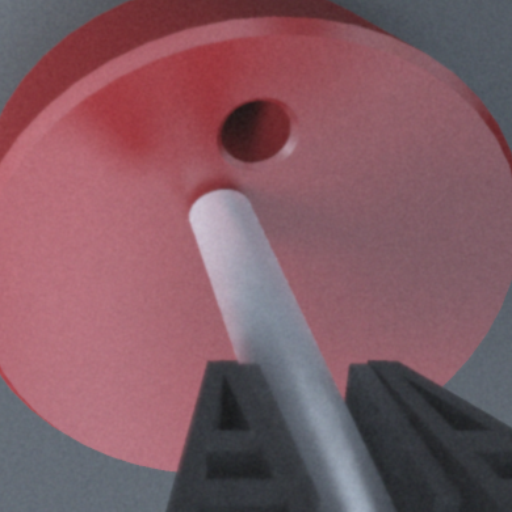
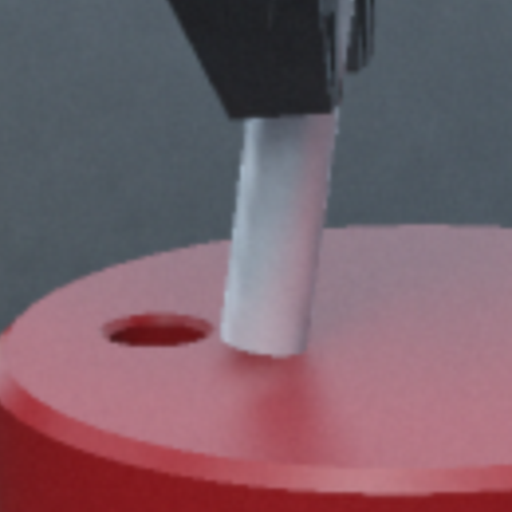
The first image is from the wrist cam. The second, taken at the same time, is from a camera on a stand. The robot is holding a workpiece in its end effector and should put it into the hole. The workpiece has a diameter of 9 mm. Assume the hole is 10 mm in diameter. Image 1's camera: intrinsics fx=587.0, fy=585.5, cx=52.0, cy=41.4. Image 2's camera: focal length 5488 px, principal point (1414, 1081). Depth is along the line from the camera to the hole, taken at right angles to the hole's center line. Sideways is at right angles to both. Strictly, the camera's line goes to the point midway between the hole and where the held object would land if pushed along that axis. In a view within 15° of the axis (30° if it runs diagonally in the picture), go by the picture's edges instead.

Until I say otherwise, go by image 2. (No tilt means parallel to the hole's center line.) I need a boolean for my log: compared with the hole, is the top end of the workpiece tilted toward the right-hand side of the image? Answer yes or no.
yes
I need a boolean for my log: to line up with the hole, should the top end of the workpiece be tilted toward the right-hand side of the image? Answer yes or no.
no
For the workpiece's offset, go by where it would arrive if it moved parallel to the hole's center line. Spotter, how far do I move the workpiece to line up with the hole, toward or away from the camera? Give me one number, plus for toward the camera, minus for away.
-7.4 mm
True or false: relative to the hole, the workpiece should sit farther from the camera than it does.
True
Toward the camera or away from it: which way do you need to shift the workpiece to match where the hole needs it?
Away
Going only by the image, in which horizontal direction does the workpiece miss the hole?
Rightward
